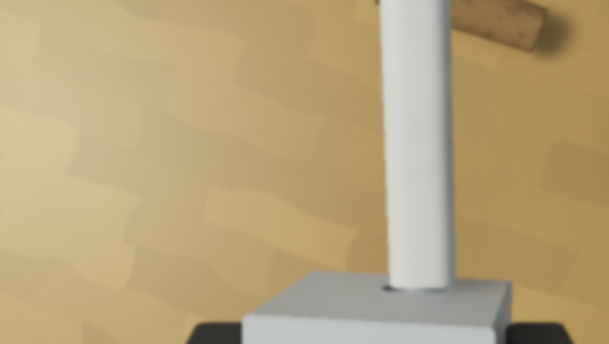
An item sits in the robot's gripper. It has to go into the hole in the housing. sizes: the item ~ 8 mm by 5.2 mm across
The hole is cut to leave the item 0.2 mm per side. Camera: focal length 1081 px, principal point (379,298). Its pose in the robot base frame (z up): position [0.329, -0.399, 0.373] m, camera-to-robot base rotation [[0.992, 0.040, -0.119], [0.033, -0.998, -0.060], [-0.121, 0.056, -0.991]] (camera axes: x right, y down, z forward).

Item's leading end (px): (423,283)
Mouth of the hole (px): (414,288)
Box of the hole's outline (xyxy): [380, 284, 448, 293]
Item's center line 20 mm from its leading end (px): (418,115)
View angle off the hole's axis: 79°
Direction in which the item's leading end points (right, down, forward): [0.04, 0.98, 0.22]
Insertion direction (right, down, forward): [-0.02, 0.98, 0.19]
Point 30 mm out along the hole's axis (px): (419,36)
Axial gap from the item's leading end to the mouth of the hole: 1 mm
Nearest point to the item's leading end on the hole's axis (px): (414,280)
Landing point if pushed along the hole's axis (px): (423,291)
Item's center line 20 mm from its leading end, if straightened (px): (427,114)

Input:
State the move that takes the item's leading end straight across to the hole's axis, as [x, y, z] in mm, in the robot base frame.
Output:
[-1.2, 0.2, -1.6]

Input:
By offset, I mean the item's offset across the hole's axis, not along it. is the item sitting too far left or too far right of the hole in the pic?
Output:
too far right

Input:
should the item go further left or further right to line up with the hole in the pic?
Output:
further left

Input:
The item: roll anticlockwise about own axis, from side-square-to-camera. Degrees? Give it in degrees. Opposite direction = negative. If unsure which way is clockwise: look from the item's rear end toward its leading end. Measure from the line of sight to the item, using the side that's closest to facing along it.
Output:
-4

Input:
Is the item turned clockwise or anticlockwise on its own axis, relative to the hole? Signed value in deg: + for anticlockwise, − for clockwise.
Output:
5

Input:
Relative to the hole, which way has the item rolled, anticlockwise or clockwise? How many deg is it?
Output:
Anticlockwise, 5°

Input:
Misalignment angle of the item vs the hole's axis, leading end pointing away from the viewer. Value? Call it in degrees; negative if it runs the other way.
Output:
2

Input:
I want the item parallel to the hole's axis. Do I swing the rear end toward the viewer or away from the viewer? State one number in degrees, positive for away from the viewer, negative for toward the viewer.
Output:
2

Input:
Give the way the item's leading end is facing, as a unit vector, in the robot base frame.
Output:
[0.05, -0.98, -0.17]

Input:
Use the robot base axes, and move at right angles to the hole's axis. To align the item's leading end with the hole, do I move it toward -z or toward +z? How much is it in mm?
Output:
-z, 2 mm

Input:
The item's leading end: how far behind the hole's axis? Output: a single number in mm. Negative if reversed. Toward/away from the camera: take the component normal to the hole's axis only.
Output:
-2
